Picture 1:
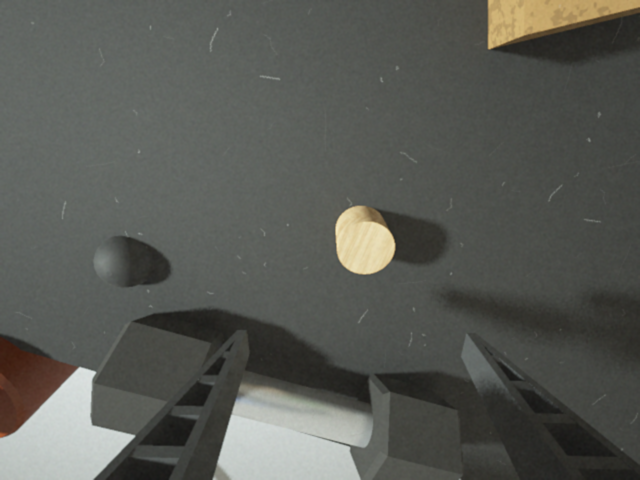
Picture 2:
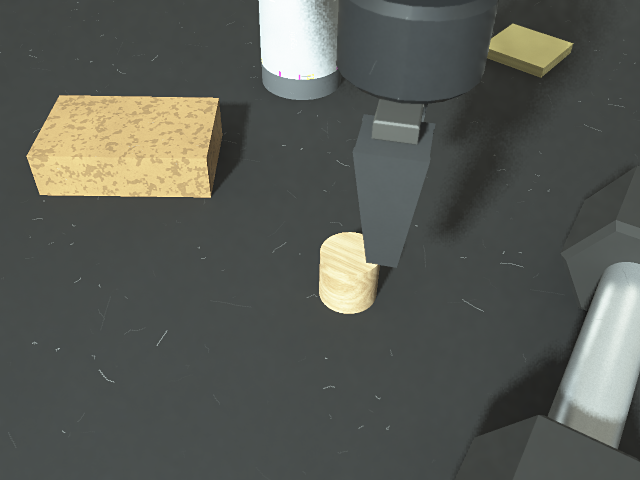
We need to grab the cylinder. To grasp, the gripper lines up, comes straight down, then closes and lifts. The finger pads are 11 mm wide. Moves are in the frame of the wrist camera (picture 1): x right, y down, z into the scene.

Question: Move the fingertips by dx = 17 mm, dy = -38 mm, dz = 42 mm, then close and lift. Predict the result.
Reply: It's held firmly, and lifts cleanly.

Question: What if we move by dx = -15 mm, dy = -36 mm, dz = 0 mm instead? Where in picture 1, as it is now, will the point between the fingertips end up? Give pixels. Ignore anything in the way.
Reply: (312, 241)

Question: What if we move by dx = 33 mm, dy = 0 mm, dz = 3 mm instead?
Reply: (442, 340)

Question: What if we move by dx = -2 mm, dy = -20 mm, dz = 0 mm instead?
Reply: (348, 286)

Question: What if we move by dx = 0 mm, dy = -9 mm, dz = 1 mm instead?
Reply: (353, 318)

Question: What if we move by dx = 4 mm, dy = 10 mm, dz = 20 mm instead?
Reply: (360, 350)

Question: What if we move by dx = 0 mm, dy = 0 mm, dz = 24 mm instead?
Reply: (348, 324)

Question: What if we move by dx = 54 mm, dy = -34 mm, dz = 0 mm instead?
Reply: (504, 247)

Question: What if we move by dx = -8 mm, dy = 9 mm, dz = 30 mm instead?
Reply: (329, 341)
